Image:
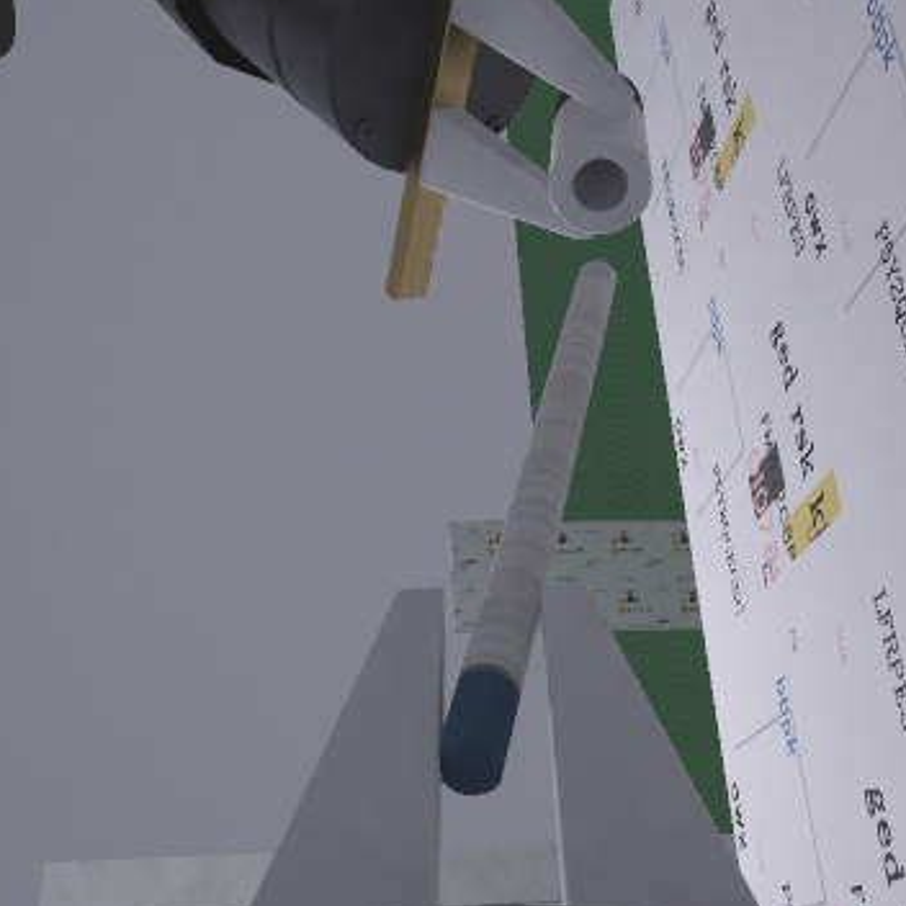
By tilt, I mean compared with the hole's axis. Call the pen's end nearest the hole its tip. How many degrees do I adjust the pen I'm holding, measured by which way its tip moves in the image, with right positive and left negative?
-7°

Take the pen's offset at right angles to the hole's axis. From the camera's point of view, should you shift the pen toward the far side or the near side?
The near side

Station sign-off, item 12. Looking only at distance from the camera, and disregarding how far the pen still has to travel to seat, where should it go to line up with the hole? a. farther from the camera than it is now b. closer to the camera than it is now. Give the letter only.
b
